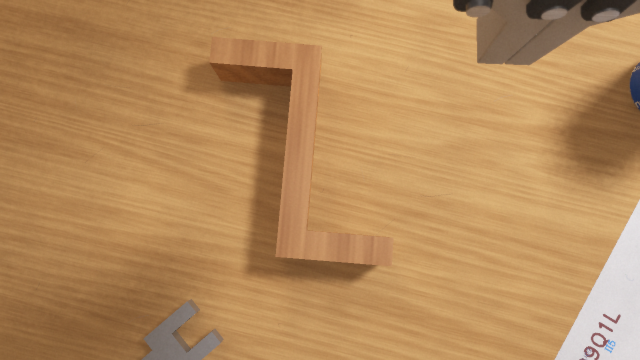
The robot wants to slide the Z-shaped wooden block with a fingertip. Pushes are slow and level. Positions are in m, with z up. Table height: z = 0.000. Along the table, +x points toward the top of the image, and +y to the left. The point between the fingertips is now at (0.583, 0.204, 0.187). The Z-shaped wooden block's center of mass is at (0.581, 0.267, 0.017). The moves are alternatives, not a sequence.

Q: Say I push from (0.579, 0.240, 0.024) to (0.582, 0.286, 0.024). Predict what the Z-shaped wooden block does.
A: It slides along with almost no turn.

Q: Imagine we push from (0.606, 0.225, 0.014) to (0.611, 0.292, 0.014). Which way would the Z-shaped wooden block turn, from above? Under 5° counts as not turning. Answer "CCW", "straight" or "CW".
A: CCW

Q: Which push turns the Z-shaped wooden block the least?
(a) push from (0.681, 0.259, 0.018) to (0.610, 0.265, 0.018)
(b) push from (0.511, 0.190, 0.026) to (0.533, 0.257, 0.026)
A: (a)

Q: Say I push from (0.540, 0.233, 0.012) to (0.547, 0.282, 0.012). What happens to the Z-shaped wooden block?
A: It slides, and turns clockwise by about 20° (seen from above).

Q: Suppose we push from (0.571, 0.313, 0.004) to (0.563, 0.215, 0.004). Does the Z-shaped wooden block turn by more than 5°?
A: Yes.

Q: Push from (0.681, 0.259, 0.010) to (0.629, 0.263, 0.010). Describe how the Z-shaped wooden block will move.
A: It slides along with almost no turn.

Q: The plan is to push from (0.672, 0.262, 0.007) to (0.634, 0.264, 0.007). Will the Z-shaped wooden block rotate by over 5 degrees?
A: No.

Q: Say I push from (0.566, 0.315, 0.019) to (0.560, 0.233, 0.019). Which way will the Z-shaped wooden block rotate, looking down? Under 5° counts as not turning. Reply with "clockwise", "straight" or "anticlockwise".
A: anticlockwise

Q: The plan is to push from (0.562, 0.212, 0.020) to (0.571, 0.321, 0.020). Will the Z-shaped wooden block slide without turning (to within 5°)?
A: No

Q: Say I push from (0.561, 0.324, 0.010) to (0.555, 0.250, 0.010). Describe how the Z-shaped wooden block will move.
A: It slides, and turns counterclockwise by about 25° (seen from above).

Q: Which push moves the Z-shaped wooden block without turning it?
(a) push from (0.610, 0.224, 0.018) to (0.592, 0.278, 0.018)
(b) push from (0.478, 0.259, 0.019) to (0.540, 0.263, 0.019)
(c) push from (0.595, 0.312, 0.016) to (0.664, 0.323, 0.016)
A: (b)
